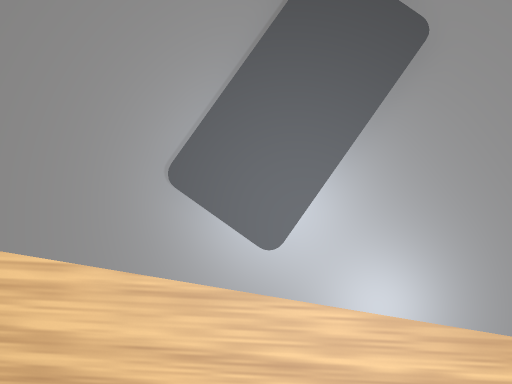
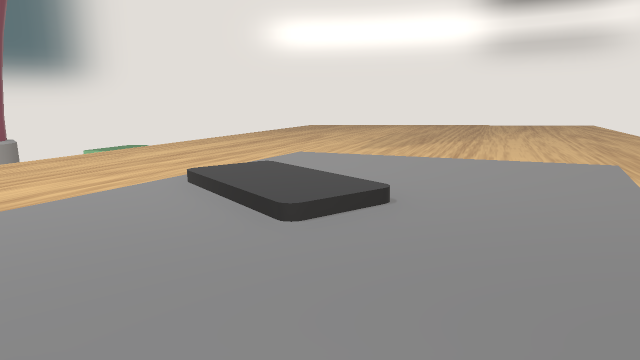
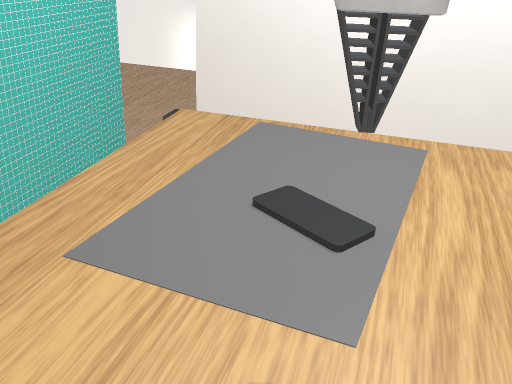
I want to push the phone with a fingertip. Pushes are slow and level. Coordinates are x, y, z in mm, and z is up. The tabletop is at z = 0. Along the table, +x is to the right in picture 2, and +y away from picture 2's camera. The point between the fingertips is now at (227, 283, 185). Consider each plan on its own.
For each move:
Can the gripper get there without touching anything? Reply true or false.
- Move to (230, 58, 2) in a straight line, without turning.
false
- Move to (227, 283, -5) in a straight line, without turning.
false
